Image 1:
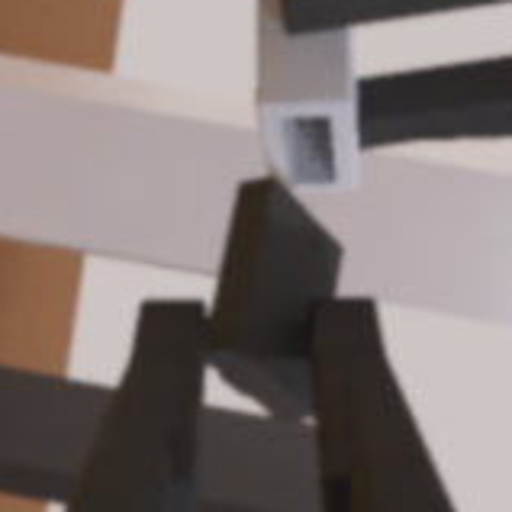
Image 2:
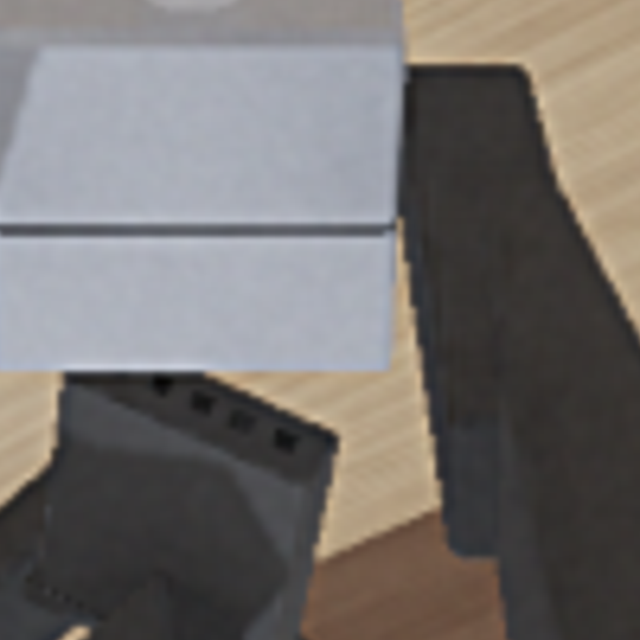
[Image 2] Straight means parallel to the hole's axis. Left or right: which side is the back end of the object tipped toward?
Left

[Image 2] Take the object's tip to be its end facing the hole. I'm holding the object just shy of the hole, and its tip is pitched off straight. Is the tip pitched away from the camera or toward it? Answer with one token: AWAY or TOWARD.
TOWARD

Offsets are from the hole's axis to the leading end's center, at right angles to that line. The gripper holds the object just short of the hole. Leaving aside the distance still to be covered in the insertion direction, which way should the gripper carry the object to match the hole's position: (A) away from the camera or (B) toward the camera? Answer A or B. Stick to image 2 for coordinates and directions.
B

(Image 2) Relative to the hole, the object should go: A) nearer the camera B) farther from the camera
A
